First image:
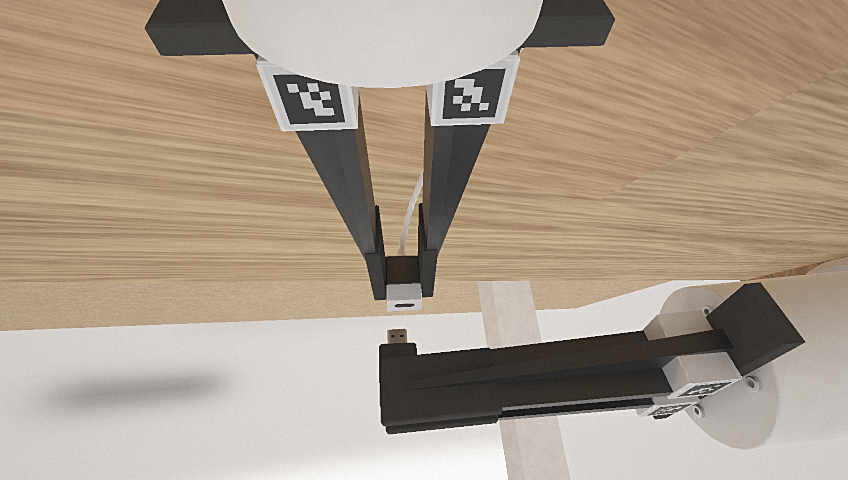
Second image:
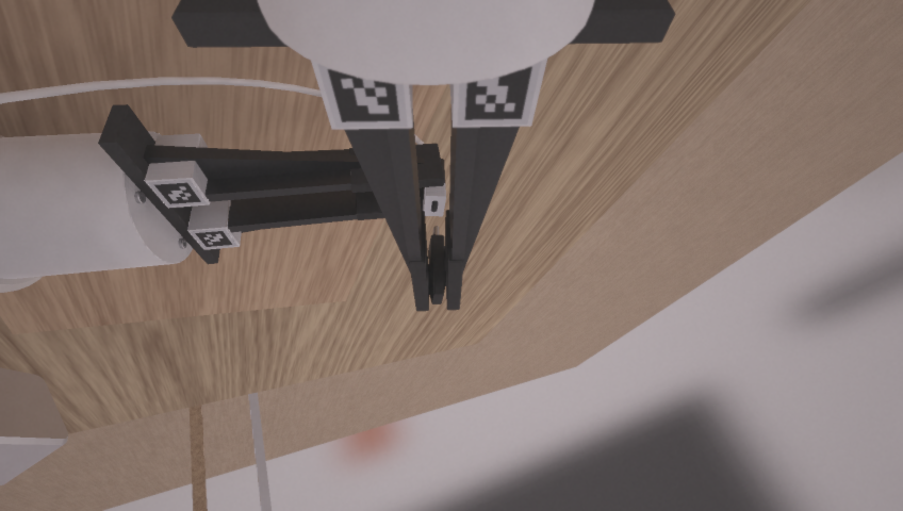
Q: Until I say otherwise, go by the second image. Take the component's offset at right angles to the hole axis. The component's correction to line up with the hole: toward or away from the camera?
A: Toward
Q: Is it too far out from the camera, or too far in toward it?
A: Too far out from the camera, 3.8 mm.
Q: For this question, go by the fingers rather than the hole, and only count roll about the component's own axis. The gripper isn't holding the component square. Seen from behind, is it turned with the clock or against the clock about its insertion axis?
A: It's turned with the clock.
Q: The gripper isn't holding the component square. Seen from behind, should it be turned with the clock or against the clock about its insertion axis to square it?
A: It should be turned against the clock.
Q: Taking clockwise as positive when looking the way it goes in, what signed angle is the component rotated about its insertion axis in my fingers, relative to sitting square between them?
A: 7°
